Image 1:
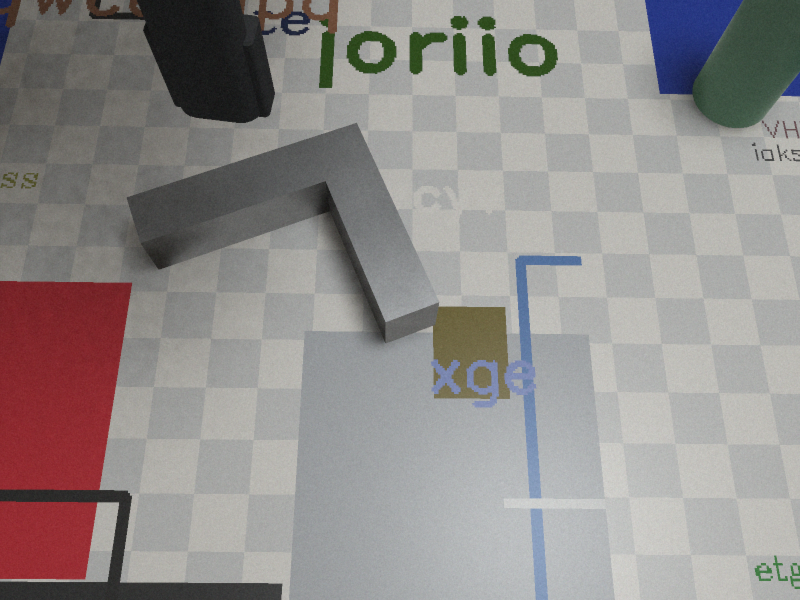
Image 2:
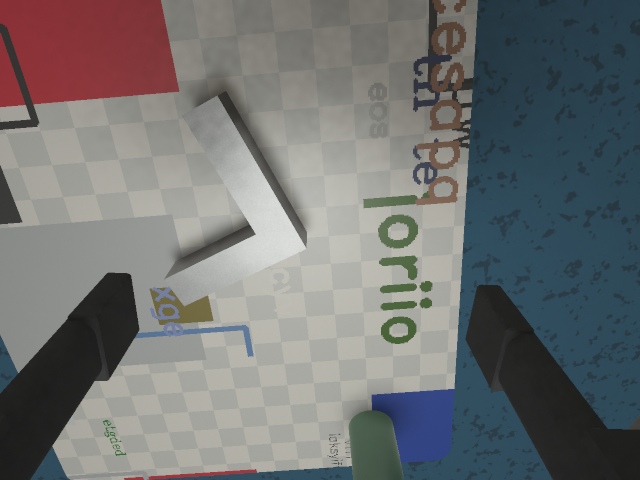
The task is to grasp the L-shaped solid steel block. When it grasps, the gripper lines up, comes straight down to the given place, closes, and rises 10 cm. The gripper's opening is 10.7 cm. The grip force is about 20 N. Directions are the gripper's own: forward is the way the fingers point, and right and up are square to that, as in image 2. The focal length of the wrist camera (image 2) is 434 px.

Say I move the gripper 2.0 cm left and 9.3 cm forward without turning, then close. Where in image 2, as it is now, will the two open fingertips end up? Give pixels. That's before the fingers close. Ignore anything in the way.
(165, 203) and (373, 210)

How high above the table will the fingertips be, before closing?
1.1 cm

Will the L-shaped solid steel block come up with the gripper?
Yes.

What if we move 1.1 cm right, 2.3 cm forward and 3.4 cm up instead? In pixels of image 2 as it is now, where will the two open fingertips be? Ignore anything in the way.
(181, 179) and (498, 191)

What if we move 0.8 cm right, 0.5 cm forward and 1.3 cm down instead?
(169, 329) and (480, 338)
